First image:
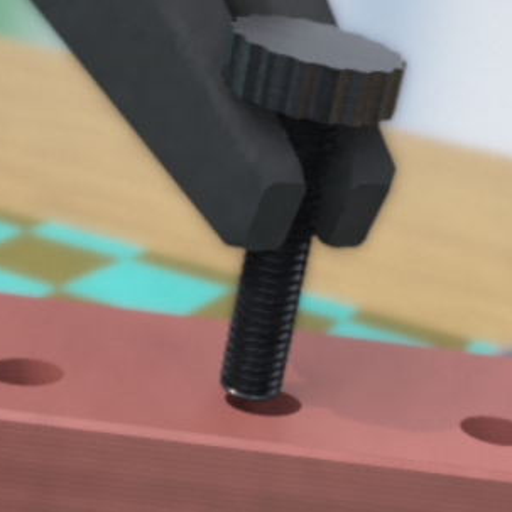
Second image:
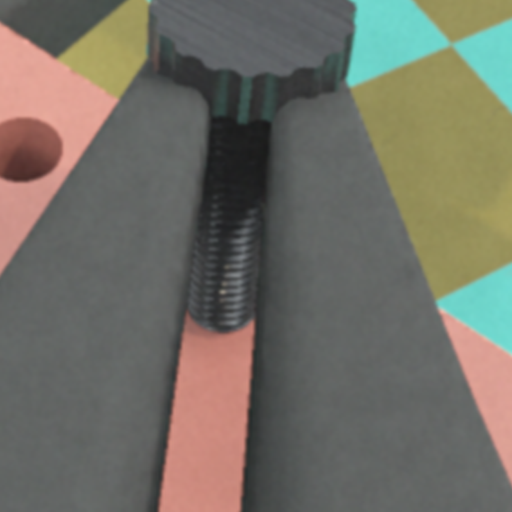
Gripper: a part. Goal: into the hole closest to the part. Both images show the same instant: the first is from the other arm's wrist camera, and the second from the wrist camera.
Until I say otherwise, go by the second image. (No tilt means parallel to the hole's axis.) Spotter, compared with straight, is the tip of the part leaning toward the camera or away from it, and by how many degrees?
Toward the camera, 9°

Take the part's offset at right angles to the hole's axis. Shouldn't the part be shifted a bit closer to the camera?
No

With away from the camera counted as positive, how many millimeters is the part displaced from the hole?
-2.4 mm
